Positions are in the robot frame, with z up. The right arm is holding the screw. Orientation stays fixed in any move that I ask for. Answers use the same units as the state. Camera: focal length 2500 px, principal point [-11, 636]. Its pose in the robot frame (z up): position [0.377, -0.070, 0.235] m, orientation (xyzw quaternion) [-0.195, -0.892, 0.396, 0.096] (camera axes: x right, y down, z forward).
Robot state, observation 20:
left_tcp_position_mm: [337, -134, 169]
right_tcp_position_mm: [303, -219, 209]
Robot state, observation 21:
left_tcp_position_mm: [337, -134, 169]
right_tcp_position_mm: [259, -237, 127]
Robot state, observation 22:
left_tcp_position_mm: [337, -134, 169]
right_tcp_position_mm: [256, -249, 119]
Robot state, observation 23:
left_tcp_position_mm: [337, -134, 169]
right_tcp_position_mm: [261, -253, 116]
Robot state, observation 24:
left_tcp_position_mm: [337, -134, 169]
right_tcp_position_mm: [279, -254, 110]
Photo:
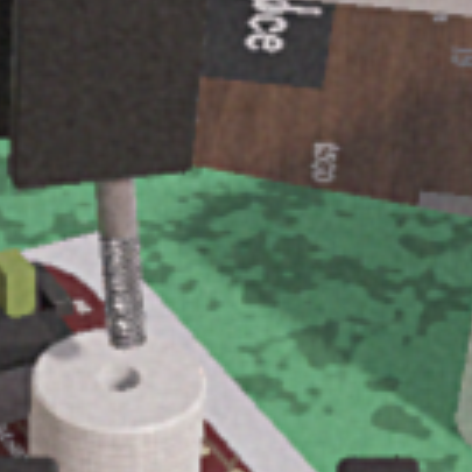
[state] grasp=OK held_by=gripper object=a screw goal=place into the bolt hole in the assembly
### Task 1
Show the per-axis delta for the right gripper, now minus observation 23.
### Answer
[18, -1, -6]
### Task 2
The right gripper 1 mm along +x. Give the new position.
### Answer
[280, -254, 110]
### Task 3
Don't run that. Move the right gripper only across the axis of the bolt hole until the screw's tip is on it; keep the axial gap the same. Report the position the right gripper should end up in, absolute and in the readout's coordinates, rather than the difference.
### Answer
[279, -256, 110]
